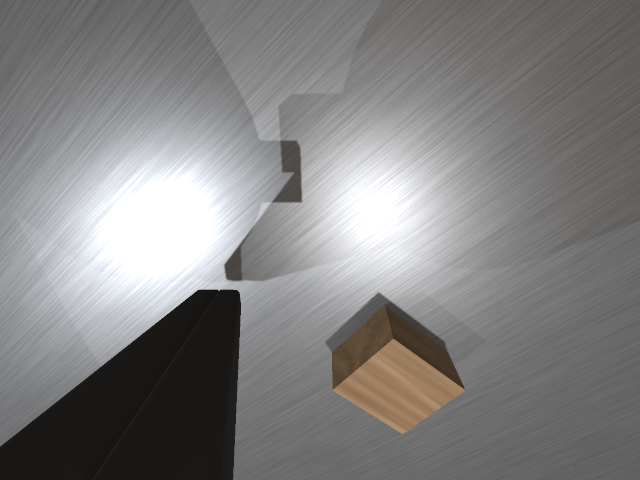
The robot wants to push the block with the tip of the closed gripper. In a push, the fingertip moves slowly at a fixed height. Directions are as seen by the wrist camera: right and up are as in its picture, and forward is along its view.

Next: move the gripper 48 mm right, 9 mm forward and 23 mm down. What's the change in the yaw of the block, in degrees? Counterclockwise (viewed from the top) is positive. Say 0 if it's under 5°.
0

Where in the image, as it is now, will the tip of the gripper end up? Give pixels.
(368, 358)

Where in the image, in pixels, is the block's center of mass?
(393, 369)
